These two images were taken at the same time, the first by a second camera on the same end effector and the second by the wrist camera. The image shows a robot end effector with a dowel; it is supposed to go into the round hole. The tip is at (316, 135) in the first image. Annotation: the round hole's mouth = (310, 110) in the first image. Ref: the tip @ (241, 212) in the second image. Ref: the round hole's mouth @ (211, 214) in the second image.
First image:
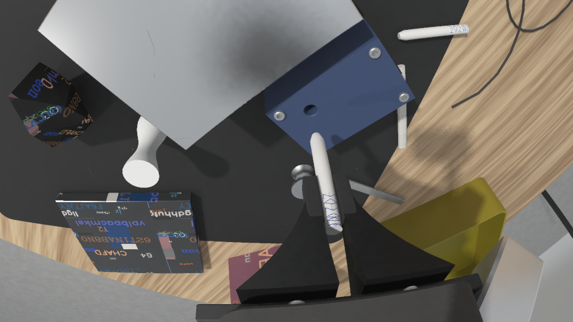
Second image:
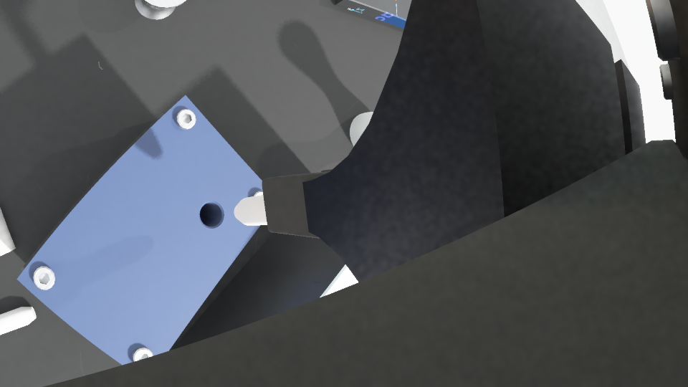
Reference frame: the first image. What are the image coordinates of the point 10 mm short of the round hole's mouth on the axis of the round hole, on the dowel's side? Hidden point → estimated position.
(313, 122)

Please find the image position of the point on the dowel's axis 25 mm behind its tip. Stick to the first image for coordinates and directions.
(323, 173)

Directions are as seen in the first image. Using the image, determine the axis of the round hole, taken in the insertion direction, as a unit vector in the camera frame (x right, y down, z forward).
[-0.07, -0.72, 0.69]

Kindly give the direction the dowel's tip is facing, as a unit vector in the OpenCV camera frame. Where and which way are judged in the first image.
[-0.07, -0.72, 0.69]

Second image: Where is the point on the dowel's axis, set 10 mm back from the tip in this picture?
(260, 210)

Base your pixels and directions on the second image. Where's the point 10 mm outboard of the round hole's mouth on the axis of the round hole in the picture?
(225, 213)

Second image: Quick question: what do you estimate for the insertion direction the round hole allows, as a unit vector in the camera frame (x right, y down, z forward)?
[-0.66, 0.08, 0.75]

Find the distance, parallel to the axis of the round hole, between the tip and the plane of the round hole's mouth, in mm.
20.5 mm

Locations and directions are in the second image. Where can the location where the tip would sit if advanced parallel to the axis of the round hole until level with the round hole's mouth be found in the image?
(211, 215)

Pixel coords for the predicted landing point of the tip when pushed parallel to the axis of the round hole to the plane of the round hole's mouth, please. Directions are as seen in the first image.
(311, 110)
